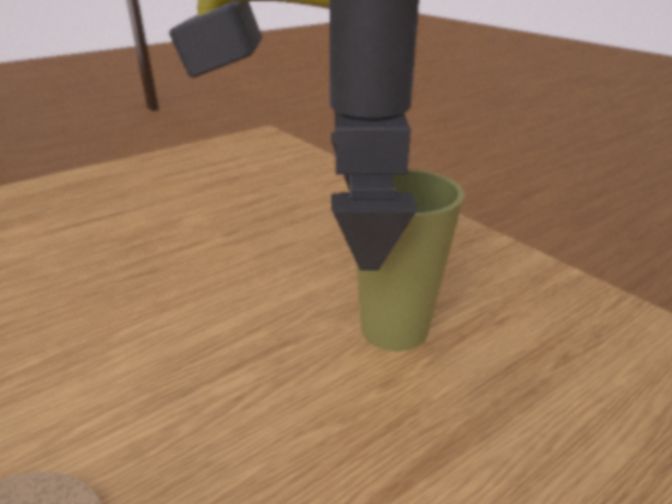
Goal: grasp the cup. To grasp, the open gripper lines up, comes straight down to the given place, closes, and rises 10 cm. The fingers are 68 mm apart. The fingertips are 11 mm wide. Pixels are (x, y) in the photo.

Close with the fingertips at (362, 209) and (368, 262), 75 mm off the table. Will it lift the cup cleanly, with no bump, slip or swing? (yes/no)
yes
